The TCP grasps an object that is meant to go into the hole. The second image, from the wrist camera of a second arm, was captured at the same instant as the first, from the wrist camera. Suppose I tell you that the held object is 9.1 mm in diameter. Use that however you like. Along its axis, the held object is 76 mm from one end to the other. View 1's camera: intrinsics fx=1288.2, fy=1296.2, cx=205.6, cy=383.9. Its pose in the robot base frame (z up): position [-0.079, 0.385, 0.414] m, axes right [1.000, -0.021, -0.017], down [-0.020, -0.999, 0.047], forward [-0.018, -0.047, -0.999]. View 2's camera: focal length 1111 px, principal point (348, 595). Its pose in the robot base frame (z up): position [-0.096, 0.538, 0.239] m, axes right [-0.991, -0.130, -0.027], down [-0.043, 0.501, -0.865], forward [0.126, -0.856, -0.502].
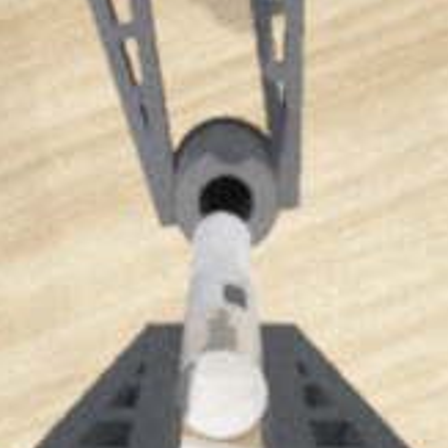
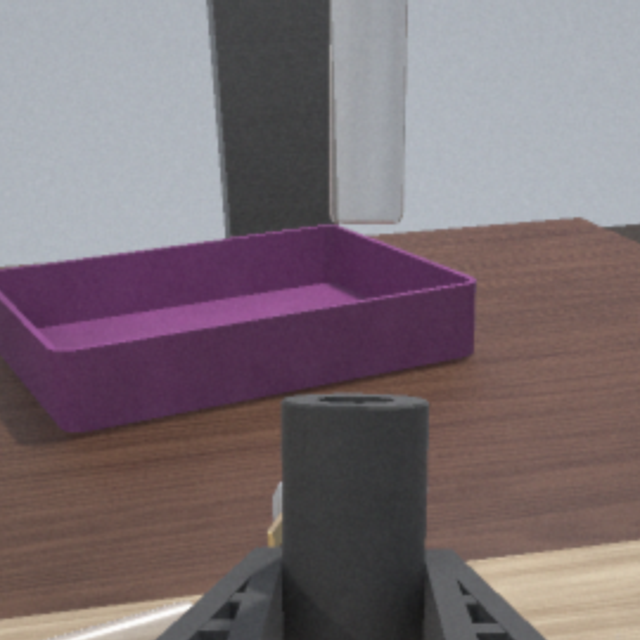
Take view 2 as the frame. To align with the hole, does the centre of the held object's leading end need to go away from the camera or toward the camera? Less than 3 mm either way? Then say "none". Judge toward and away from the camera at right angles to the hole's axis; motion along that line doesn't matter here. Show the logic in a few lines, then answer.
Tip at (366, 222), hole at (355, 399)
Gap along the axis ≈ 21.4 mm
Pushed straight in, it lands at (364, 398)
Its miss has a component of 1.4 px away from the camera
Scale that way ≈ 0.7 px/mm
Offset = 1.4 / 0.7 = 2.0 mm
=> none

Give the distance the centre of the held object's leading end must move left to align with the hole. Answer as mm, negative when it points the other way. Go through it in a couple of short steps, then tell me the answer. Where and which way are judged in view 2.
Tip at (366, 222), hole at (355, 399)
Gap along the axis ≈ 21.4 mm
Pushed straight in, it lands at (364, 398)
Its miss has a component of 8.8 px right
Scale that way ≈ 7.88 px/mm
Offset = 8.8 / 7.88 = 1.1 mm
=> 1.1

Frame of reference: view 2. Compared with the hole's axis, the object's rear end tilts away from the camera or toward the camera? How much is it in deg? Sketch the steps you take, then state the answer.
If it were straight, the object would be seen about 94° from end-on
It's seen about 94° from end-on
Its rear end leans 94 - 94 = 0°
=> 0°
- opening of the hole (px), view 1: (226, 203)
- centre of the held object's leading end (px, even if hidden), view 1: (221, 240)
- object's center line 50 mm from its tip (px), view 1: (221, 325)
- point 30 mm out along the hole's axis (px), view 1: (226, 238)
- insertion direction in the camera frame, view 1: [0.01, -0.31, 0.95]
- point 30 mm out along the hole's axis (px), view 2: (357, 145)
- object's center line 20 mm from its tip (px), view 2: (368, 44)
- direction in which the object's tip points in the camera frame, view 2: [-0.01, 0.97, 0.26]
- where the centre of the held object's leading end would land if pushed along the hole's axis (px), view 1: (221, 215)

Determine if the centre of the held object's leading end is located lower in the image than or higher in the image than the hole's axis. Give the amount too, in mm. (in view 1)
lower, 2.2 mm
